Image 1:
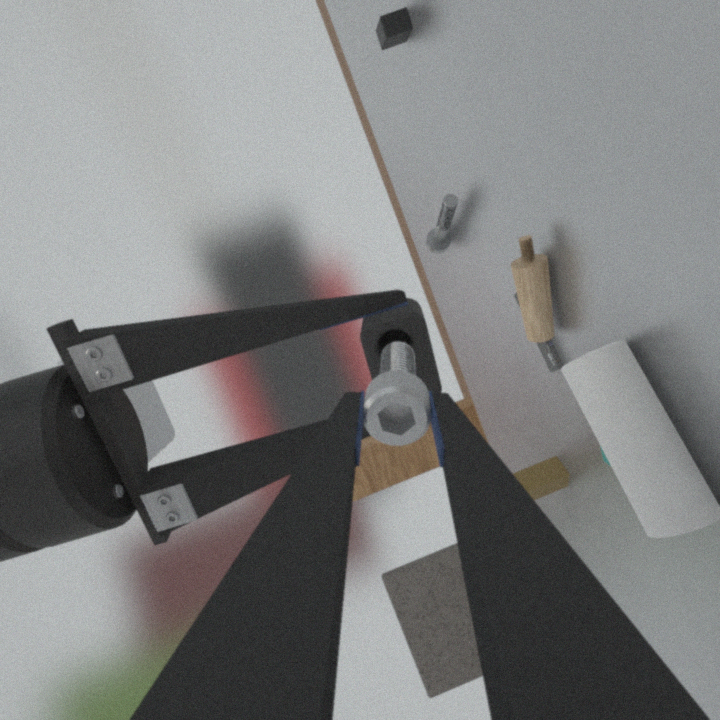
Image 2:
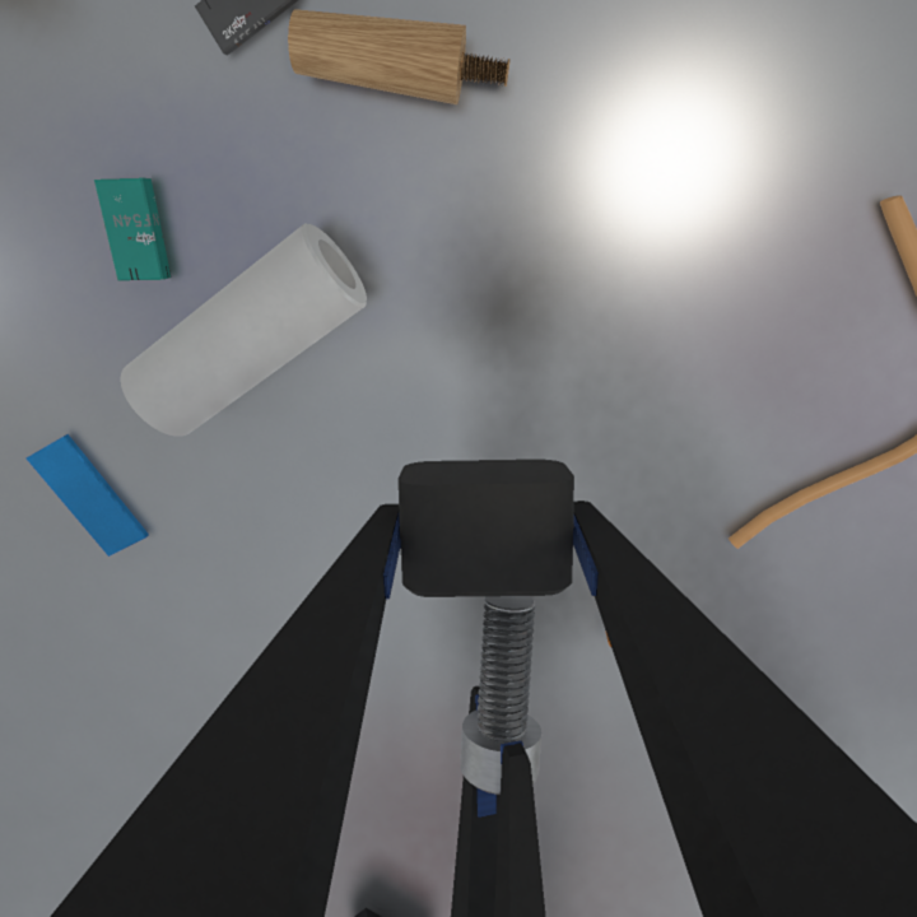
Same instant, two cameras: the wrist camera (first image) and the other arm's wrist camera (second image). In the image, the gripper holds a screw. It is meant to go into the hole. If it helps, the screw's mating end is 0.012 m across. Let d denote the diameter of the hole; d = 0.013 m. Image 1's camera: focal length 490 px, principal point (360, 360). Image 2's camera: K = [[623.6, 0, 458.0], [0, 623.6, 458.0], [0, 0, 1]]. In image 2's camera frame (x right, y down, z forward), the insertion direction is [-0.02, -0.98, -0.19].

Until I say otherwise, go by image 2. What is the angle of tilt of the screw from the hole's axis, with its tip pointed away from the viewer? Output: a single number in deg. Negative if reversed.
3
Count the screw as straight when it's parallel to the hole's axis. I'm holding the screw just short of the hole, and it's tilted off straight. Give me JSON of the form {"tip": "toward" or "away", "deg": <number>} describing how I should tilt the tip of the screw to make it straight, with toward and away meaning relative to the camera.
{"tip": "toward", "deg": 3}
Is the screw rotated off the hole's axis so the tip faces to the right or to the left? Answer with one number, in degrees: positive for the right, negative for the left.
4
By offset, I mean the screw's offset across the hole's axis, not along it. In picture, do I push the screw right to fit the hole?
Yes
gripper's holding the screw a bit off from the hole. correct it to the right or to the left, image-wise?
to the right
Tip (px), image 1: (397, 356)
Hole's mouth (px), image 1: (395, 347)
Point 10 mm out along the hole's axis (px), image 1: (395, 356)
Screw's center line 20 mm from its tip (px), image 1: (397, 381)
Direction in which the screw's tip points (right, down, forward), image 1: [0.08, -0.40, 0.91]
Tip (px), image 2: (509, 599)
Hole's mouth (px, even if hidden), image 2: (517, 578)
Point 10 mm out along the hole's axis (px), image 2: (517, 619)
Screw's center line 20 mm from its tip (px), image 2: (504, 682)
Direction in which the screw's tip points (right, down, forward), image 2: [0.05, -0.99, -0.14]
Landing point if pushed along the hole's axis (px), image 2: (509, 577)
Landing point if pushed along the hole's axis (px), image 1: (397, 351)
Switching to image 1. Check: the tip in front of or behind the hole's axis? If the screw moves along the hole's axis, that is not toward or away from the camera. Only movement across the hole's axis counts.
Behind
